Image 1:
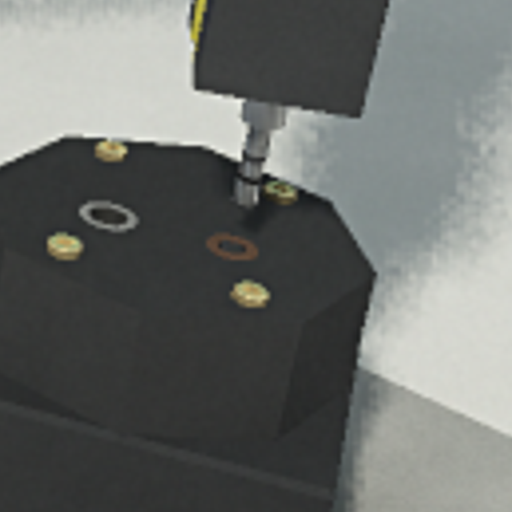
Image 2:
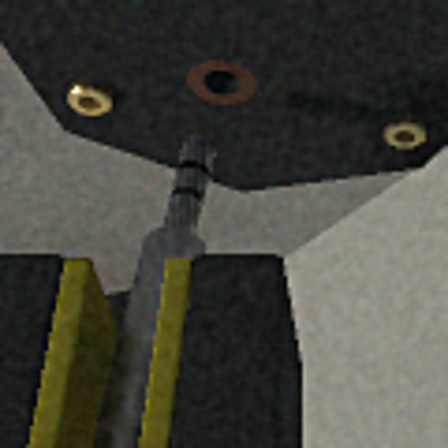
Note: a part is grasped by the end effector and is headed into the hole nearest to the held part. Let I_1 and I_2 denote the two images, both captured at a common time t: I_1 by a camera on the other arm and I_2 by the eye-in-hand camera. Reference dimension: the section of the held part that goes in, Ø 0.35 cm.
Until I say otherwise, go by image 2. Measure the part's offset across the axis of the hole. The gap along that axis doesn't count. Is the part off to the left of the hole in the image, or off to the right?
It's off to the left.
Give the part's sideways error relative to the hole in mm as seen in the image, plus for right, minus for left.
-1.4 mm
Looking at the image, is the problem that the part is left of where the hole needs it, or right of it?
It's left of it.
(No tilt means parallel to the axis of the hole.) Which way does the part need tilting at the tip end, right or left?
Left
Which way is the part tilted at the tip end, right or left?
Right
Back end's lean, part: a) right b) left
b
